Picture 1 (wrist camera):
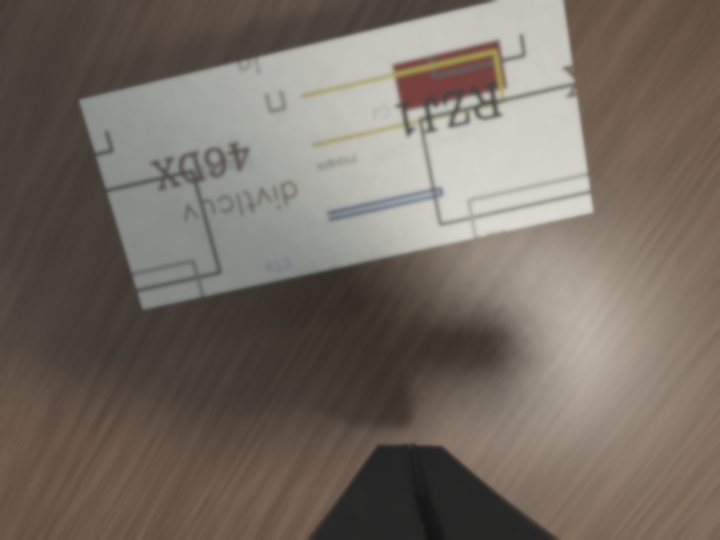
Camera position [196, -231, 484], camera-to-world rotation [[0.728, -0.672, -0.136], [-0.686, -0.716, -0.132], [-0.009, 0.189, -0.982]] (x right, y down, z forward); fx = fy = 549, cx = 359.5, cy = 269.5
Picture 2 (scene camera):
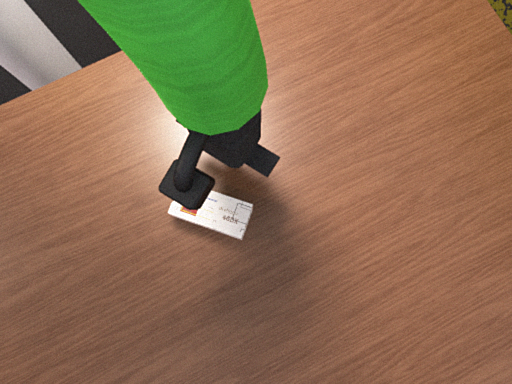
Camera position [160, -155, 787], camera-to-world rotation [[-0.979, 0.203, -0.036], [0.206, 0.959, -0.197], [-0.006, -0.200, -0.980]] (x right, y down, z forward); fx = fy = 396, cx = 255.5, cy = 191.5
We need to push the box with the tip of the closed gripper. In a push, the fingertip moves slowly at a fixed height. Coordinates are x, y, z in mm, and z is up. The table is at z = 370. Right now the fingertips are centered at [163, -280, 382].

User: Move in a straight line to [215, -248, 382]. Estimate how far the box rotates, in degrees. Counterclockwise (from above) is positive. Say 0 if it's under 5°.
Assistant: 23

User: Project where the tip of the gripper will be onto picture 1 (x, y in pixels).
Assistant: [505, 161]

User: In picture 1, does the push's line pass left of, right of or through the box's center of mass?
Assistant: Right of it
